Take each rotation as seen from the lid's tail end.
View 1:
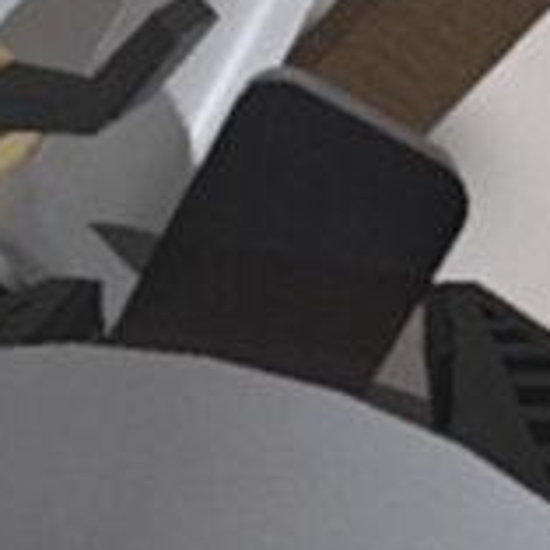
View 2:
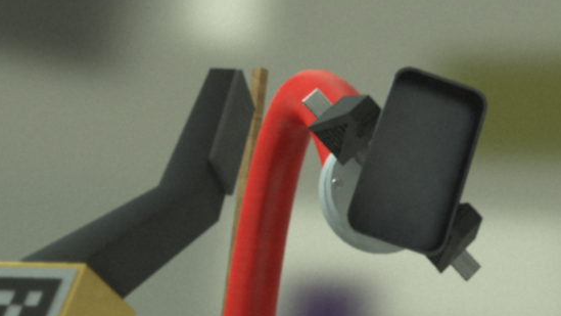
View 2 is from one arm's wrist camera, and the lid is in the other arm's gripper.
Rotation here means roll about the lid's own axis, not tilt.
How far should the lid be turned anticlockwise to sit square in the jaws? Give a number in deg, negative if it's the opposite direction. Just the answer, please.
+29
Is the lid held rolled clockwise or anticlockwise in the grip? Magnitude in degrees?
Clockwise, 29°
